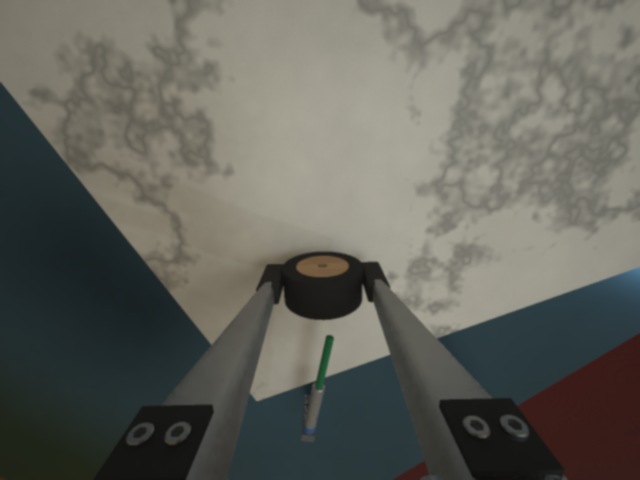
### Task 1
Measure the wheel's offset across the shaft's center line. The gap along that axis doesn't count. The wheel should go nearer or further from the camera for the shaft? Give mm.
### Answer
Further, 2.3 mm.
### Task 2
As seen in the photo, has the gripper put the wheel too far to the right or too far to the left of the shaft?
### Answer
It has put it too far to the left.
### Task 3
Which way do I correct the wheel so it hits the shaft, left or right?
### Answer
right
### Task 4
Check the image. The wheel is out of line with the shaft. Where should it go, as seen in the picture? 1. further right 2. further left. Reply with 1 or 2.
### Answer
1
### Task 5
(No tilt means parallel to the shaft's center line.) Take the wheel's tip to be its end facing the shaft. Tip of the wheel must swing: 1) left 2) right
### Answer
1
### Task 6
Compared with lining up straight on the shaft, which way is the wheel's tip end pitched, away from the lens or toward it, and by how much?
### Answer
Toward the lens, 3°
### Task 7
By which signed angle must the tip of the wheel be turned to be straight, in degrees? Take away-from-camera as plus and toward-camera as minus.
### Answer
+3°
